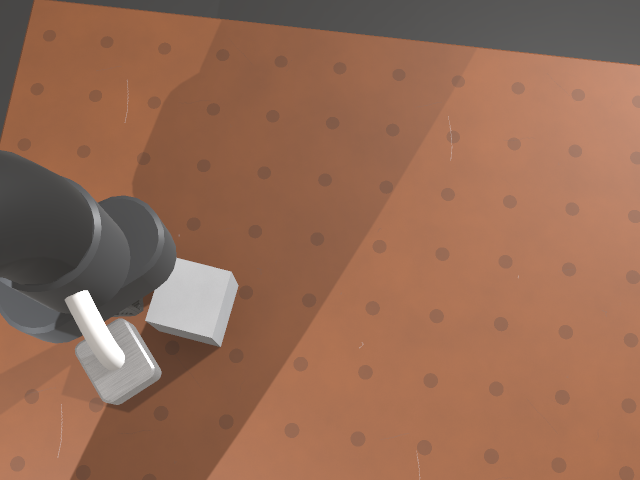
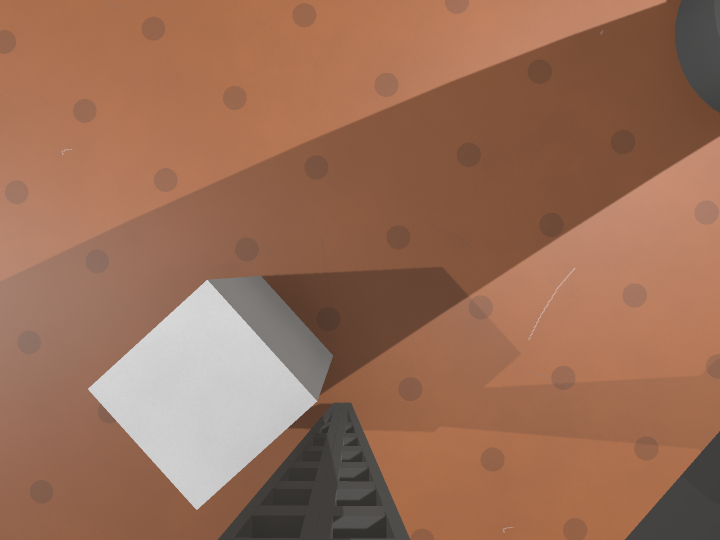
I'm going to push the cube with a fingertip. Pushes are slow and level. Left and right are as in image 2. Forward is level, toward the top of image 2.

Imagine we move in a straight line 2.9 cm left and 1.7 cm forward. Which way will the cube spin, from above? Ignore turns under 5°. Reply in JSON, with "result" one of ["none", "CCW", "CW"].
{"result": "none"}

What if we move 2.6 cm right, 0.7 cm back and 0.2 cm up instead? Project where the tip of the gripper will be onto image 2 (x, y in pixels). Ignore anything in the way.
[400, 433]

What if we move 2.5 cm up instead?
[337, 447]

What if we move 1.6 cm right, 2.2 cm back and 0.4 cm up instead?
[377, 469]

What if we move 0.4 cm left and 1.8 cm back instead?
[333, 455]

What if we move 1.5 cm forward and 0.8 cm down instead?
[343, 376]
